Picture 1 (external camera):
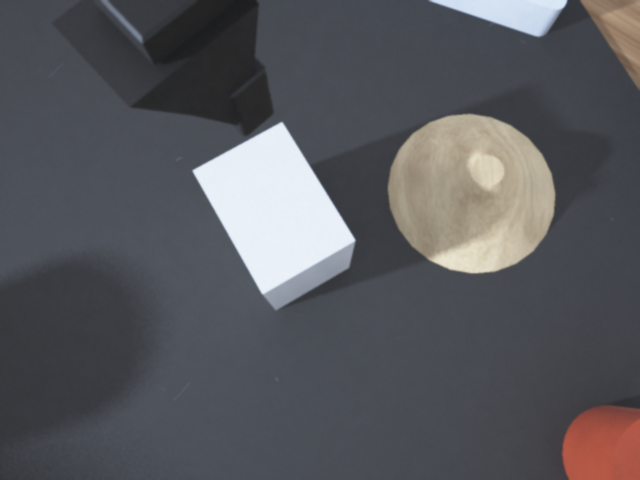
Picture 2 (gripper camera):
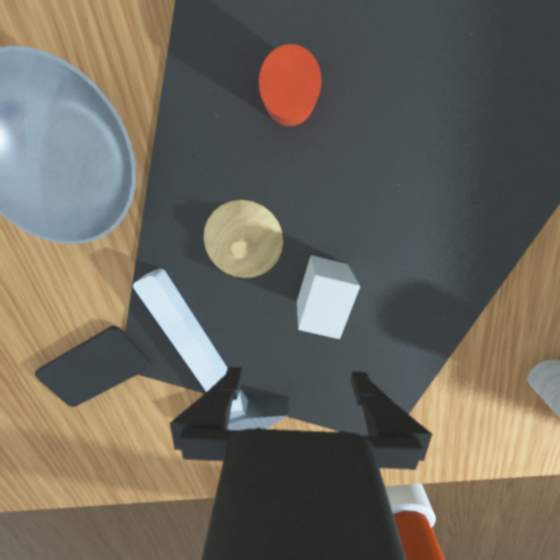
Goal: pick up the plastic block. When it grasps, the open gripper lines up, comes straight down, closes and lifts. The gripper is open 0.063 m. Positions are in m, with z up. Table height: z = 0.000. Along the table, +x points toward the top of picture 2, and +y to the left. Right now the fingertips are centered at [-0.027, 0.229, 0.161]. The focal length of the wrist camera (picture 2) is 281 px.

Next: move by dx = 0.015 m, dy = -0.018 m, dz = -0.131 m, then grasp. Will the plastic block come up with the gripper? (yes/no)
no

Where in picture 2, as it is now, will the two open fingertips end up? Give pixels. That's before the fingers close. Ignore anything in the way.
[280, 270] and [344, 272]

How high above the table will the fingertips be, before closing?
0.031 m

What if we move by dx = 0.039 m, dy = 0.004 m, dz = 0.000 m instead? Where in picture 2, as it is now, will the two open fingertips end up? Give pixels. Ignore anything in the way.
[230, 313] and [349, 317]

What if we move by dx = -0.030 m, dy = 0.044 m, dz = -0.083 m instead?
[209, 334] and [279, 336]

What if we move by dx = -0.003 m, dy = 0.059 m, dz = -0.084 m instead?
[189, 306] and [262, 309]

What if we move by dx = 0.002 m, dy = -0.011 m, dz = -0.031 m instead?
[266, 338] and [358, 342]

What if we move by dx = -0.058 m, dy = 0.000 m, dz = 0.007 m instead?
[245, 452] and [344, 457]

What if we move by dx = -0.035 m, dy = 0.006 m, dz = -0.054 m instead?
[247, 360] and [325, 363]

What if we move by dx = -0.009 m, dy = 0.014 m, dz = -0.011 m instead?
[224, 371] and [324, 375]

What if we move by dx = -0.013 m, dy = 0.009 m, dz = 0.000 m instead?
[228, 389] and [333, 393]
